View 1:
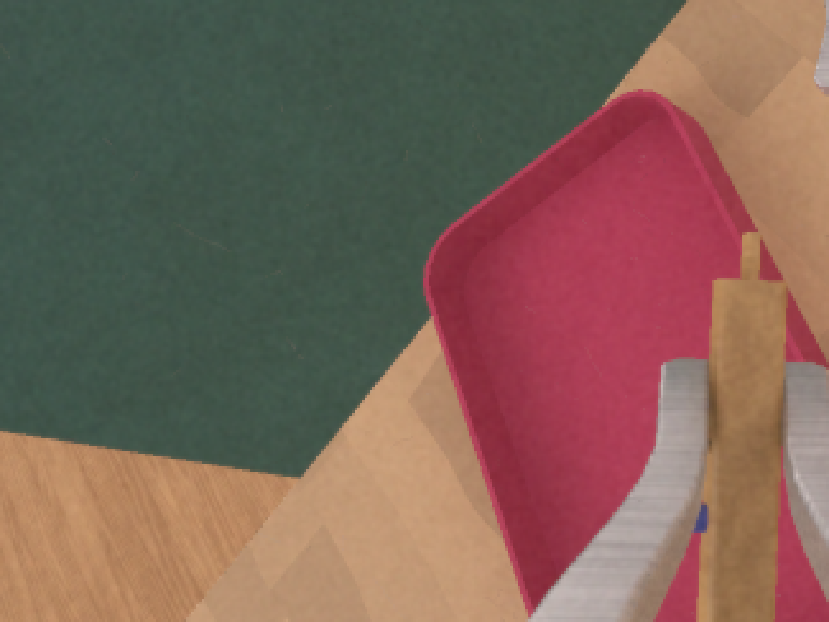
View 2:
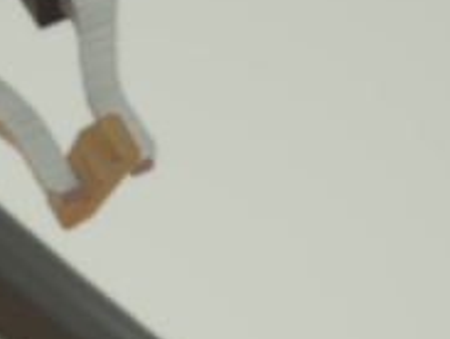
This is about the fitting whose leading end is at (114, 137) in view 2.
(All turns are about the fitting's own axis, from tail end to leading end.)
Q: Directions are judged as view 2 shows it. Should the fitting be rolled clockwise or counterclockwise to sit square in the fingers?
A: clockwise
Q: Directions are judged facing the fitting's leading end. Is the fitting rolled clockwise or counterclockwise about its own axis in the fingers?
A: counterclockwise
